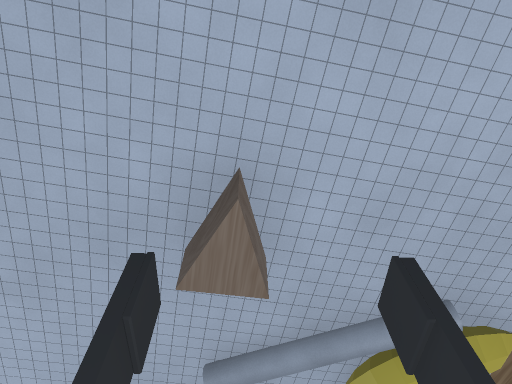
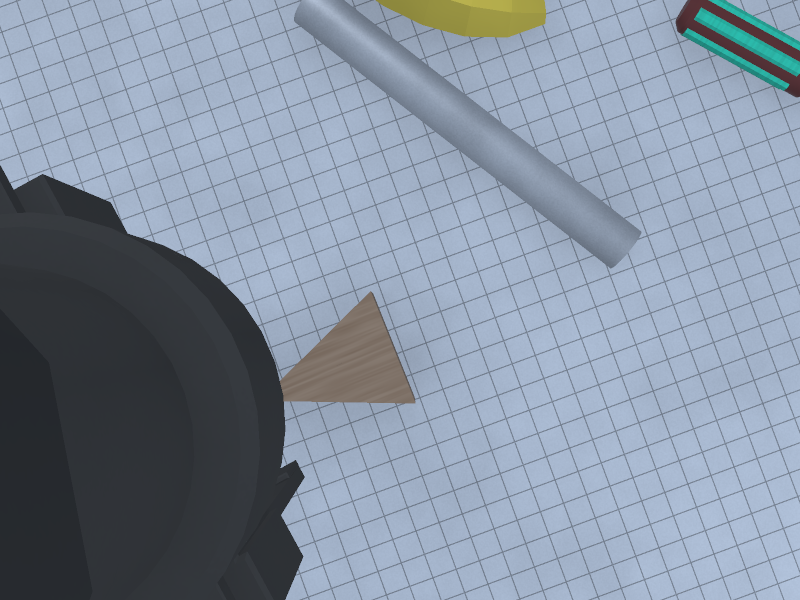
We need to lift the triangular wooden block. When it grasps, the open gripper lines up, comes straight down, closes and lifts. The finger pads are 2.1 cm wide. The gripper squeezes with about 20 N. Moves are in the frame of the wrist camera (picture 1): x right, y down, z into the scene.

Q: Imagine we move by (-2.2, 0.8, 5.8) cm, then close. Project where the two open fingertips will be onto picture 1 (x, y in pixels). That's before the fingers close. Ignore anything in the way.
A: (146, 265) and (294, 267)

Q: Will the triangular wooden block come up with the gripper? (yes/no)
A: no

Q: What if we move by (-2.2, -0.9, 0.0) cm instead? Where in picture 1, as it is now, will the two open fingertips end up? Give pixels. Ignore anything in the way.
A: (85, 248) and (312, 252)
